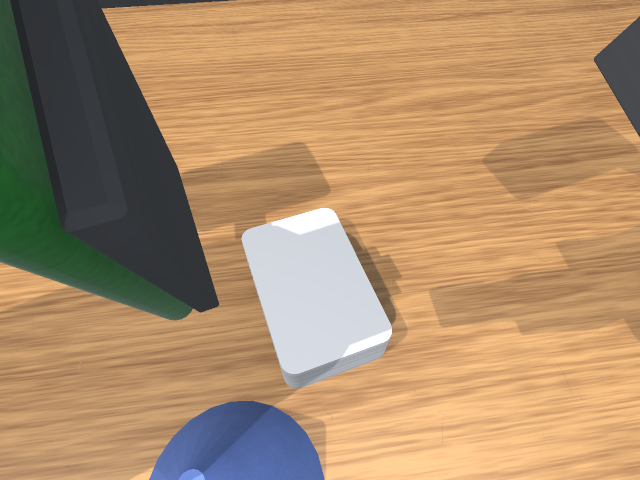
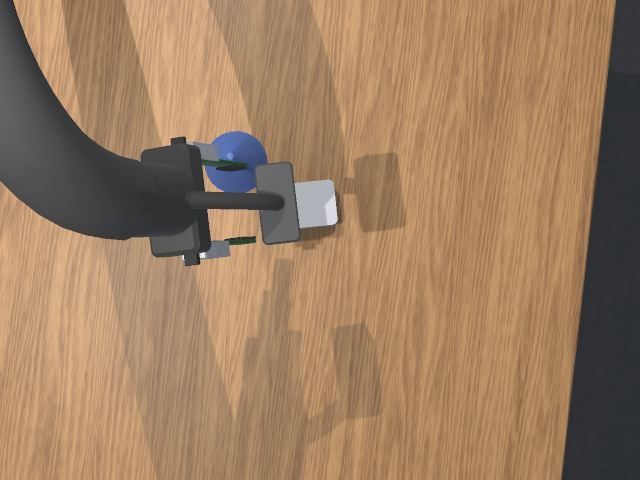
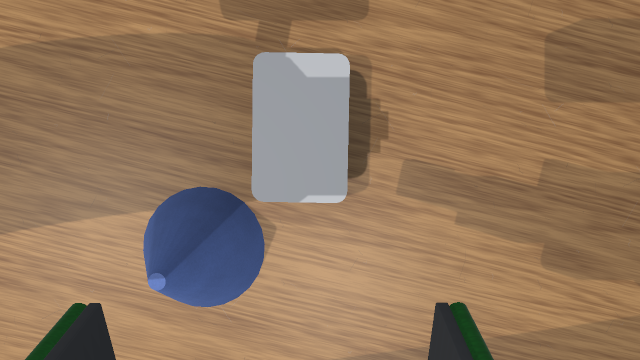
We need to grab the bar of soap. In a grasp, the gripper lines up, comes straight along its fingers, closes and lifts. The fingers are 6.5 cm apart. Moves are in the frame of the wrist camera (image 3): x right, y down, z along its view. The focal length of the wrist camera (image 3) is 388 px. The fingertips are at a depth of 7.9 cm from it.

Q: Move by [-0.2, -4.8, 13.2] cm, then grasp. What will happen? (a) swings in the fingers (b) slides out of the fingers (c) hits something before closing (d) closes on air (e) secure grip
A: e
